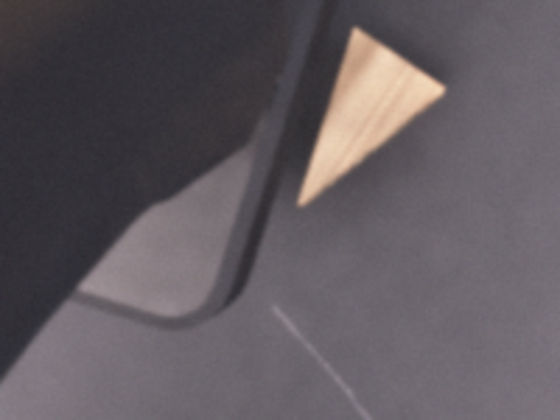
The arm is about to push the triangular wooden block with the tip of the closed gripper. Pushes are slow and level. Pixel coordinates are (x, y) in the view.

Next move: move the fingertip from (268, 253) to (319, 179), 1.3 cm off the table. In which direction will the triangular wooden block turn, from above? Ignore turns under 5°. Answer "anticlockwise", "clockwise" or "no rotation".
no rotation

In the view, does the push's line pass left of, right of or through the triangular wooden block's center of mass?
Through it

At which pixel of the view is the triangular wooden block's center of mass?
(367, 109)

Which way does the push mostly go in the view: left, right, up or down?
up
